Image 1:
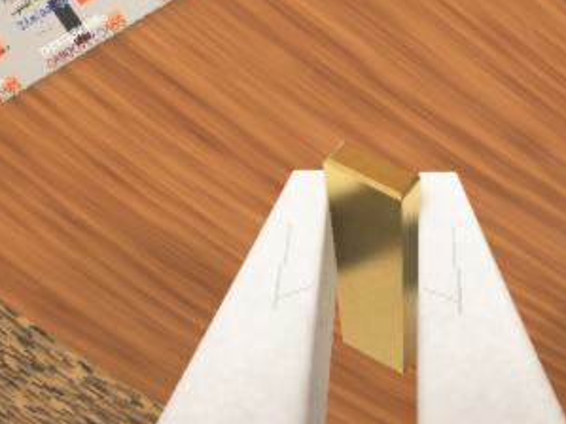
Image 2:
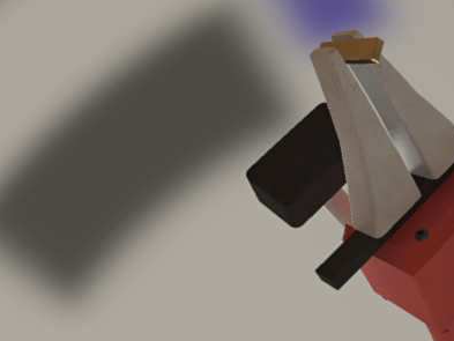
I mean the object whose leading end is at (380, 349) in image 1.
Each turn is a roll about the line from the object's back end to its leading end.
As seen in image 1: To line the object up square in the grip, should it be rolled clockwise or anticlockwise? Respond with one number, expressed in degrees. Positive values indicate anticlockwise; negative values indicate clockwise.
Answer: 31.2

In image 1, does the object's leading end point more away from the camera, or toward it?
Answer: away

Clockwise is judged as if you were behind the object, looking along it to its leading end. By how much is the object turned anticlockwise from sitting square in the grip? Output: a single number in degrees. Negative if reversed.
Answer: -31.2

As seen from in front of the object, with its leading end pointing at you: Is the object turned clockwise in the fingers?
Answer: no
